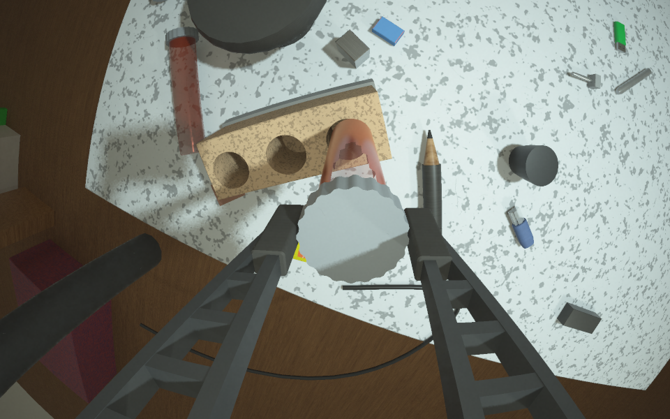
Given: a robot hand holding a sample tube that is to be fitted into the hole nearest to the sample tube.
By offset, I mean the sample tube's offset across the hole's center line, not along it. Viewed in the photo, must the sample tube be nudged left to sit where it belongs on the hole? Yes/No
Yes
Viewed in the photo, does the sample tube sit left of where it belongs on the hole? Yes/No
No
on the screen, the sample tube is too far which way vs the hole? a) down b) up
b
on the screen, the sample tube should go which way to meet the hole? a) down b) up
a
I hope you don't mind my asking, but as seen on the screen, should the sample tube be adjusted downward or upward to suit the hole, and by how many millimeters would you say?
Downward, 2 mm
